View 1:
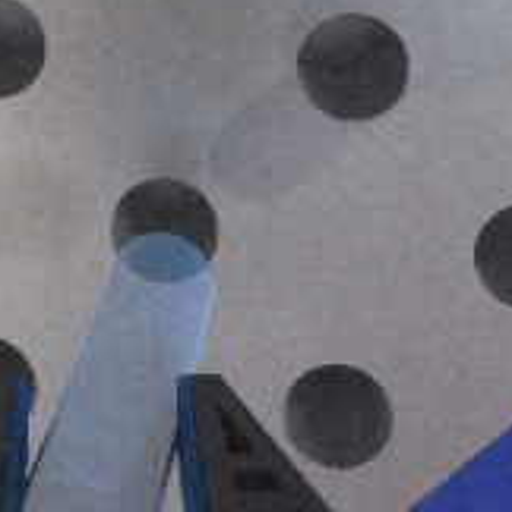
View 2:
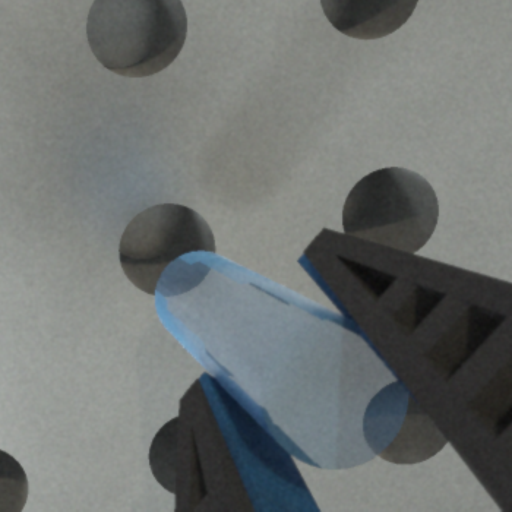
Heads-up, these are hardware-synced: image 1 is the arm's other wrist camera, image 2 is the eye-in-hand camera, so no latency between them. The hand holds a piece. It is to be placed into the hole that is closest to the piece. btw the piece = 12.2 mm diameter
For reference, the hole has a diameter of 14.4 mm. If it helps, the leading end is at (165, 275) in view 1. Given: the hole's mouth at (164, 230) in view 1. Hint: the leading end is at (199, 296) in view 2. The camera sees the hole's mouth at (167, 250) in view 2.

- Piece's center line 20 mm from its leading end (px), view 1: (127, 392)
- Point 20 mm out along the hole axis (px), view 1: (156, 316)
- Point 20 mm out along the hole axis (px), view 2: (203, 300)
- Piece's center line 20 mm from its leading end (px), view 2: (252, 335)
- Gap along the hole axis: 0.0143 m
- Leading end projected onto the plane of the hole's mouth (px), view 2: (173, 260)
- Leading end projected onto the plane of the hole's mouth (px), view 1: (170, 218)

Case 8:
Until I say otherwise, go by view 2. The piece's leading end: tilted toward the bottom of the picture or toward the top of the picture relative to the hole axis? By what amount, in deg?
10° down

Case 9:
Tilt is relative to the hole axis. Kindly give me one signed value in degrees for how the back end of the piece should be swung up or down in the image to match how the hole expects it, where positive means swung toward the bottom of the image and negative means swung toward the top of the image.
+10°

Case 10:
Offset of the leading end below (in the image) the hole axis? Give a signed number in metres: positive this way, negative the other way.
0.0016

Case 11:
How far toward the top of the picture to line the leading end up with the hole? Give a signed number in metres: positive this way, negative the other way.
0.0016

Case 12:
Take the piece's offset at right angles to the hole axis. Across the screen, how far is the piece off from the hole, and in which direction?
1.0 mm to the right

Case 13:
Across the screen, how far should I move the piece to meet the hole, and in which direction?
1.0 mm to the left

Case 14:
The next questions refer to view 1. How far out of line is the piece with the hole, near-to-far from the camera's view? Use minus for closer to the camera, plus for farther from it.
-1.8 mm

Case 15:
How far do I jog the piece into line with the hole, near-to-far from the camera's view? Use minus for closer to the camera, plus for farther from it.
+1.8 mm
